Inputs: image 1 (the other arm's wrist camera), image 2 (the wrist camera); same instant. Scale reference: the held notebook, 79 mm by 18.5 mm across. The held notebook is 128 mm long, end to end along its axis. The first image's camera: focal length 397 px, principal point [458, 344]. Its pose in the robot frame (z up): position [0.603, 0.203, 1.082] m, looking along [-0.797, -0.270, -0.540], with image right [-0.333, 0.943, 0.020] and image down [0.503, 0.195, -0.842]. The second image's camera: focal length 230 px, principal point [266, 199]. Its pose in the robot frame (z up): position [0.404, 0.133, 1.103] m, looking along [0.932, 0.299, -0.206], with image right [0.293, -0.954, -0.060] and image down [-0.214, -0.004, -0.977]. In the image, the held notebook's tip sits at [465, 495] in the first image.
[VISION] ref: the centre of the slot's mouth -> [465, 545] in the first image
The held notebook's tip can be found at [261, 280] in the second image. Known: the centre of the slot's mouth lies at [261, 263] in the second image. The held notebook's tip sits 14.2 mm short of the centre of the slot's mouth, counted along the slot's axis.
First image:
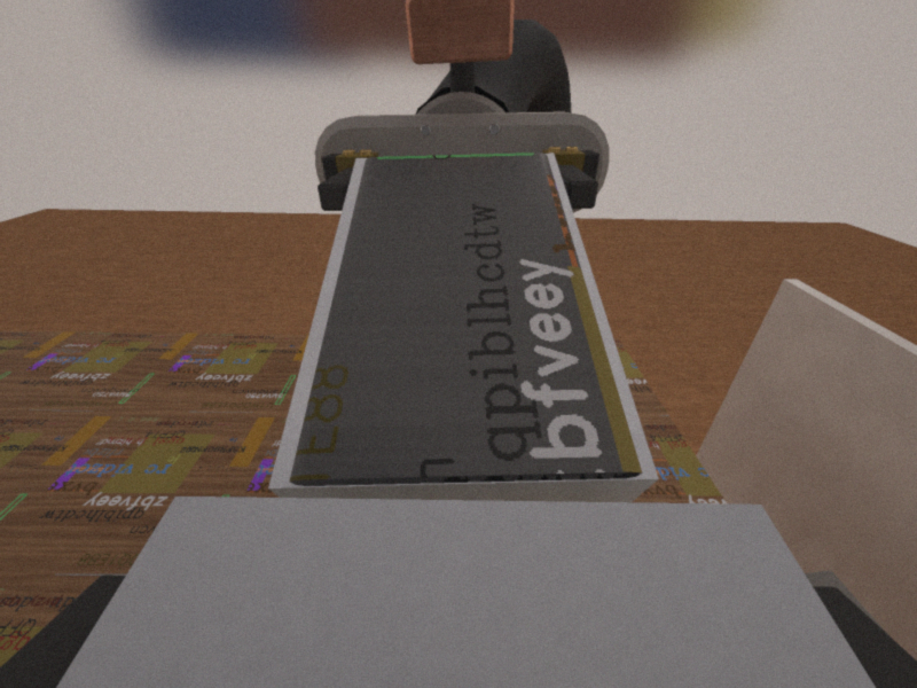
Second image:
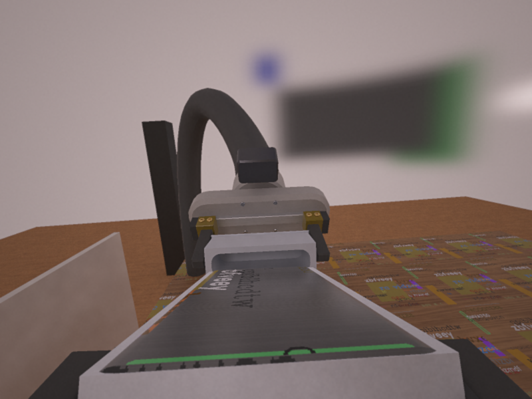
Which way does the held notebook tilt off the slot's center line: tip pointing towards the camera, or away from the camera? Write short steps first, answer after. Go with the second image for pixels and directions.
If it were straight, the held notebook would be seen about 26° from end-on
It's seen about 11° from end-on
Its tail end leans 26 - 11 = 15° towards the camera, so its tip points away from the camera
=> Away
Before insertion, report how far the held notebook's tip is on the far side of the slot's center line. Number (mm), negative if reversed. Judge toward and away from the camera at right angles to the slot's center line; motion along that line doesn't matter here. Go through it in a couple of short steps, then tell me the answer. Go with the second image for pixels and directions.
The second image: tip at [261, 280], slot at [261, 263]
The first image: tip at [465, 495], slot at [465, 545]
Let g be the gap along the axis, d the offset away from the second image's camera, and s the offset to the right in the second image
s ≈ 0.1 mm
In the second image it looks 12.7 mm out along the axis: 0.37 g + 0.93 d = 12.7
In the first image it looks 9.5 mm out along the axis: 0.91 g - 0.42 d - 0.01 s = 9.5
Solving: g = 14.1 mm, d = 8.0 mm
=> 8.0
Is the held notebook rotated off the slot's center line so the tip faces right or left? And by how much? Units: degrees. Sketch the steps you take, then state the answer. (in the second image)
Tip at [261, 280]
50 mm back along its center line: [263, 299]
If it were straight, that would be at [261, 323]
The difference has a component of 2.0 px right
At about 1.87 px/mm, that's 2.0 / 1.87 = 1.1 mm
Its tail end leans asin(1.1 / 50) = 1° that way, so its tip points left
=> Left, 1 deg
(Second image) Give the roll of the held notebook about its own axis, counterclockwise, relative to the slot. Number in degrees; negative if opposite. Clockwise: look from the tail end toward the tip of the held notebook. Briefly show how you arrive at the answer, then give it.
Across its tip, its midline runs from [208, 283] to [312, 278]
Matched to the slot, that would run from [208, 284] to [312, 277]
So it's rolled about 1° clockwise
=> -1
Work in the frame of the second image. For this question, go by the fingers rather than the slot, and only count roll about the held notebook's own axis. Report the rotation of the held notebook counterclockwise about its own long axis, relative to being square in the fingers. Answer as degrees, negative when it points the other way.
0
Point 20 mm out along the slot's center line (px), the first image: [465, 450]
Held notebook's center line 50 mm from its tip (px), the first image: [460, 319]
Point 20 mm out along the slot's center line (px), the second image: [261, 273]
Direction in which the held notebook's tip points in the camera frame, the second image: [-0.04, 0.15, 0.99]
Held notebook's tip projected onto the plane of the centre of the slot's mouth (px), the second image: [261, 272]
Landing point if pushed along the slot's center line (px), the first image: [466, 565]
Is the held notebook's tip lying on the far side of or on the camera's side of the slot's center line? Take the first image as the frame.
Far side
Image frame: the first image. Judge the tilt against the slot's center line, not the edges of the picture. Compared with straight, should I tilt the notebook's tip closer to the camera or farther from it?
Closer to the camera.
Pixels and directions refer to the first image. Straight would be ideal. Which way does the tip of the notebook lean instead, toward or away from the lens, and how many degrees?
Away from the lens, 15°
